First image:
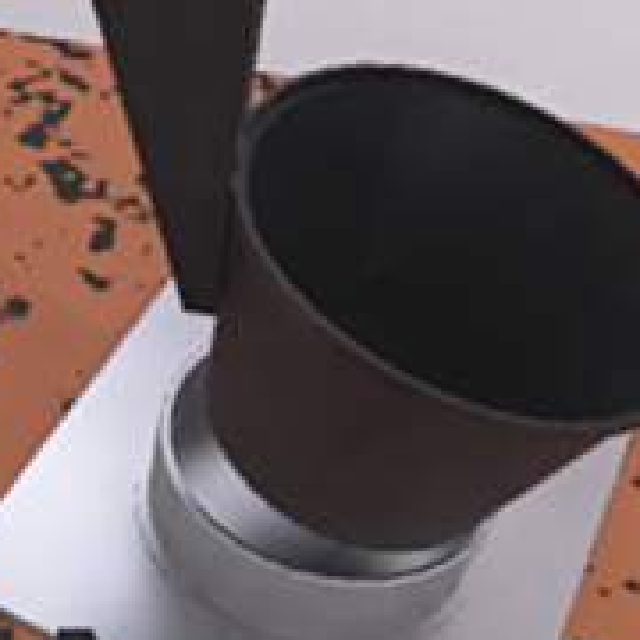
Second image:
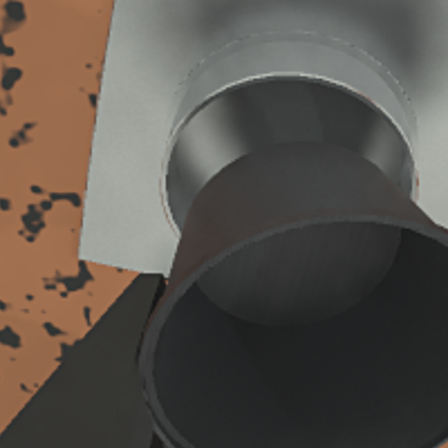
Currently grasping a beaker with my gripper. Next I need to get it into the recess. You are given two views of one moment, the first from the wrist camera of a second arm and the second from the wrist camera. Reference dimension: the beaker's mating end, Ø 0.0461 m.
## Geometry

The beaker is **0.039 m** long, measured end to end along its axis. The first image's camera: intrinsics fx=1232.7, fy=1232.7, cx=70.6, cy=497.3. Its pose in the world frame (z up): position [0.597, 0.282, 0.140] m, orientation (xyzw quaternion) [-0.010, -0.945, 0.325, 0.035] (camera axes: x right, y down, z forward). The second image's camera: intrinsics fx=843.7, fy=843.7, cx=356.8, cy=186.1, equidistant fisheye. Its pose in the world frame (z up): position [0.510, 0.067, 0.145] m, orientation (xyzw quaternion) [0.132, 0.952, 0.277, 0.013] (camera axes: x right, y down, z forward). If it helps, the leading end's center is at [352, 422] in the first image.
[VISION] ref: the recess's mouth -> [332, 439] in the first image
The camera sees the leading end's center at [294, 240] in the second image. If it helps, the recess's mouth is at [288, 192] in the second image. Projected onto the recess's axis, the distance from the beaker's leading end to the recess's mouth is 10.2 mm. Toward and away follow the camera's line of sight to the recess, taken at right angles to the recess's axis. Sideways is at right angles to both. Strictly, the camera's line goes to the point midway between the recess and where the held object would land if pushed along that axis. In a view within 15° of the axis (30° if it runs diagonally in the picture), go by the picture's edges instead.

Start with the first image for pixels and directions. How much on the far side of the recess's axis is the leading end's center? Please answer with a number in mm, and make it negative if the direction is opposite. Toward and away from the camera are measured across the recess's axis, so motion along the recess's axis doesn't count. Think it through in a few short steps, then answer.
The first image: leading end at [352, 422], recess at [332, 439]
The second image: leading end at [294, 240], recess at [288, 192]
Let g be the gap along the axis, d the offset away from the first image's camera, and s the offset to the right in the first image
s ≈ 2.1 mm
In the first image it looks 3.4 mm out along the axis: 0.69 g + 0.73 d - 0.01 s = 3.4
In the second image it looks 9.8 mm out along the axis: 0.54 g - 0.84 d + 0.07 s = 9.8
Solving: g = 10.2 mm, d = -4.9 mm
Answer: -4.9
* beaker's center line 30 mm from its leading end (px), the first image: [445, 278]
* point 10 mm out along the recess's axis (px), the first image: [346, 396]
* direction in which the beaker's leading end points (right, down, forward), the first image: [-0.22, 0.57, 0.79]
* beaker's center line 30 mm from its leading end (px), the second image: [320, 338]
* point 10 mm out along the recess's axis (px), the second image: [287, 219]
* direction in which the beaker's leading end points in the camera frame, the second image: [-0.21, -0.52, 0.83]
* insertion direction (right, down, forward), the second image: [-0.05, -0.53, 0.85]
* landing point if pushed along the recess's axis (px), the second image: [295, 213]
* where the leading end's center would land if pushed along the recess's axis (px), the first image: [336, 466]

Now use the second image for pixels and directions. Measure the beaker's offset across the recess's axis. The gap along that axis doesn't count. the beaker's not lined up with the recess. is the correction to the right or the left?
to the left

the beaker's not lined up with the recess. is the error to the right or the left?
to the right

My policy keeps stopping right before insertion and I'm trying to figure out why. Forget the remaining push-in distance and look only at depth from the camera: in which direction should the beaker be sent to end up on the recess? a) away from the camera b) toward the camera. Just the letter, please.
b

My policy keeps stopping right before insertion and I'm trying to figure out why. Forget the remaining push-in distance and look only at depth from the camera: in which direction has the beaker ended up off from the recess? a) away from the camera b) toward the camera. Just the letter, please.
a
